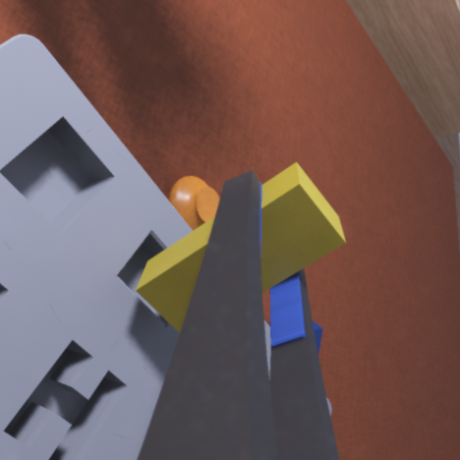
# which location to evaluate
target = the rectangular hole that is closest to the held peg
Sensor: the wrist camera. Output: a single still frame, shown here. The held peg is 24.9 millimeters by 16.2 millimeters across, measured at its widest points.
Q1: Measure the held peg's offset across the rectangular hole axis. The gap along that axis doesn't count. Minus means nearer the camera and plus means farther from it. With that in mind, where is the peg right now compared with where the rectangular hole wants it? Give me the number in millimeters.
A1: -4.3 mm
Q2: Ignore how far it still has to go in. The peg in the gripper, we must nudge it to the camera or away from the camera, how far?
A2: Away from the camera, 4.3 mm.
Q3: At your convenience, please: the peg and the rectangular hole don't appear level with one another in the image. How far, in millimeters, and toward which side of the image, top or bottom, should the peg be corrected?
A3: Toward the top, 6.7 mm
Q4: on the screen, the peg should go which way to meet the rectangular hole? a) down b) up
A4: b
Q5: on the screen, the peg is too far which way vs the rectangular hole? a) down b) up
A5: a
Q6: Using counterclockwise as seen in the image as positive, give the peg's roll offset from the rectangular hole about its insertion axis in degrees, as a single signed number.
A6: -6
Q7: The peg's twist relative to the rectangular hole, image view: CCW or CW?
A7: CW
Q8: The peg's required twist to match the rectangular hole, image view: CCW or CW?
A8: CCW
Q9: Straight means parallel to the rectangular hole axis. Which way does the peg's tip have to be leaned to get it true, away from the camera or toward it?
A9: Away
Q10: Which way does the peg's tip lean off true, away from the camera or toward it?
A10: Toward
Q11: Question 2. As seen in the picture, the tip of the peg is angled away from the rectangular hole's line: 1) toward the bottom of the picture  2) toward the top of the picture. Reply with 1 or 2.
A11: 1
